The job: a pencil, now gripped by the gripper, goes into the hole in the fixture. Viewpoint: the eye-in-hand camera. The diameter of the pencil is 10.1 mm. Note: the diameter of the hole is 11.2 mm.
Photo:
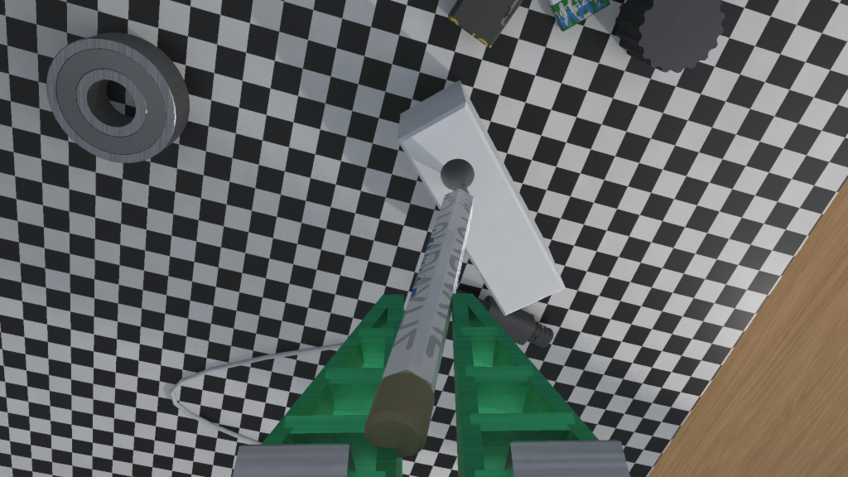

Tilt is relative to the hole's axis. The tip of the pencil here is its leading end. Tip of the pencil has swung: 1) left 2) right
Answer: 2
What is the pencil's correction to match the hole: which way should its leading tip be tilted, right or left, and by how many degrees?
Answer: Left, 10 degrees
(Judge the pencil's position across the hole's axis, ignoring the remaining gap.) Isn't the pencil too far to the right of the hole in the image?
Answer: Yes
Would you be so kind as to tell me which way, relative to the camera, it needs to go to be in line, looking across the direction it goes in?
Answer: Toward the camera
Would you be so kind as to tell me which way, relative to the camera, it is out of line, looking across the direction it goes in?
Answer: Away from the camera
